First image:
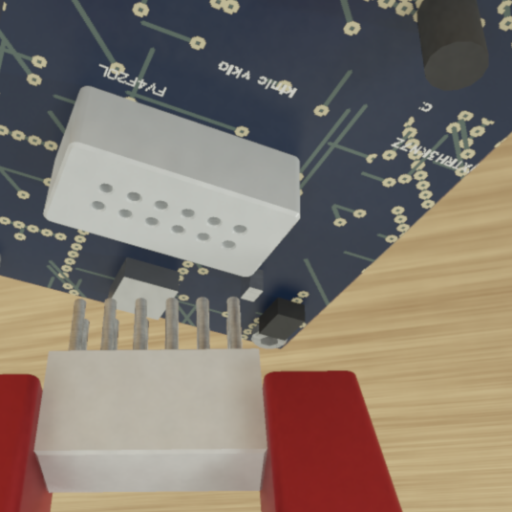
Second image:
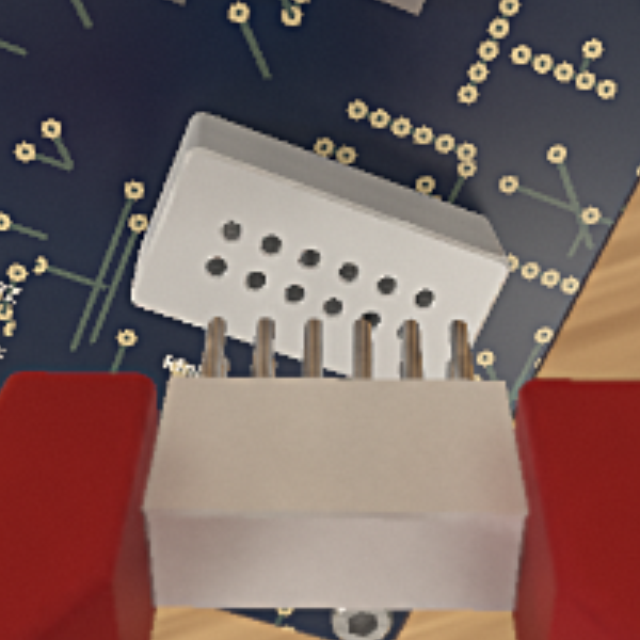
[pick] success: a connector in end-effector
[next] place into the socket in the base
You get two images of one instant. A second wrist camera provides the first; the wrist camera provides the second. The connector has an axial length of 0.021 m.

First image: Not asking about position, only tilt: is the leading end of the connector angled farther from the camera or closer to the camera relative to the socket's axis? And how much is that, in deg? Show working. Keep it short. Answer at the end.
If it were straight, the connector would be seen about 58° from end-on
It's seen about 49° from end-on
Its back end leans 58 - 49 = 9° closer to the camera, so its leading end points farther from the camera
So: farther, 9°
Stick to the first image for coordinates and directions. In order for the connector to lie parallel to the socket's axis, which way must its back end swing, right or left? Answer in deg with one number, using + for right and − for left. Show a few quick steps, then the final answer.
Leading end at [157, 311]
20 mm back along its center line: [152, 465]
If it were straight, that would be at [139, 477]
The difference has a component of 11.5 px right
At about 9.97 px/mm, that's 11.5 / 9.97 = 1.2 mm
Its back end leans asin(1.2 / 20) = 3° that way, so its leading end points left
So: -3
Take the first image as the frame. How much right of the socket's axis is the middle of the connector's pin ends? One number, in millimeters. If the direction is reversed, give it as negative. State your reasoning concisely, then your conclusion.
Leading end at [157, 311], socket at [169, 218]
Gap along the axis ≈ 12.9 mm
Pushed straight in, it lands at [166, 224]
Its miss has a component of 2.3 px left
Scale that way ≈ 8.03 px/mm
Offset = 2.3 / 8.03 = 0.3 mm
So: -0.3
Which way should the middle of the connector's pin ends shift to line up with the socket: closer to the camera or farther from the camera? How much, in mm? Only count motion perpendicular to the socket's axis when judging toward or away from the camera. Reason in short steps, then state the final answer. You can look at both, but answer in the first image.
The first image: leading end at [157, 311], socket at [169, 218]
The second image: leading end at [337, 345], socket at [322, 284]
Let g be the gap along the axis, d the offset away from the first image's camera, and s the offset to the right in the first image
s ≈ -0.3 mm
In the first image it looks 10.8 mm out along the axis: 0.78 g + 0.63 d = 10.8
In the second image it looks 4.6 mm out along the axis: 0.44 g - 0.88 d - 0.2 s = 4.6
Solving: g = 12.8 mm, d = 1.3 mm
So: closer, 1.3 mm
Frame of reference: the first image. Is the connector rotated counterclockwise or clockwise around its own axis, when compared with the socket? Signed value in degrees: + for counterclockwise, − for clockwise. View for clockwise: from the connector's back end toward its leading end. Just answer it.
22
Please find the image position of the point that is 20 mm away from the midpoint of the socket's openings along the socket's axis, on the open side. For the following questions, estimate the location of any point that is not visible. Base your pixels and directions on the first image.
[154, 360]
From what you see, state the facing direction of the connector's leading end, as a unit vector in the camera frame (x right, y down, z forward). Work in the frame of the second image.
[0.00, -0.49, 0.87]
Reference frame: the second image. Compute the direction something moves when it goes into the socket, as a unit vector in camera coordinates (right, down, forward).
[-0.07, -0.36, 0.93]
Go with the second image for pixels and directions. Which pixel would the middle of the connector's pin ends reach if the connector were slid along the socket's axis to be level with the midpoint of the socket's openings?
[327, 270]
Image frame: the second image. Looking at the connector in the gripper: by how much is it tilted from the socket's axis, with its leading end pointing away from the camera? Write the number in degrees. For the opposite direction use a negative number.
-8
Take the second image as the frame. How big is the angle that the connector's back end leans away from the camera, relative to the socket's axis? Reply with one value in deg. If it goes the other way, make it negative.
8
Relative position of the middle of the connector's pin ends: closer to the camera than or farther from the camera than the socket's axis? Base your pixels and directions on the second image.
closer
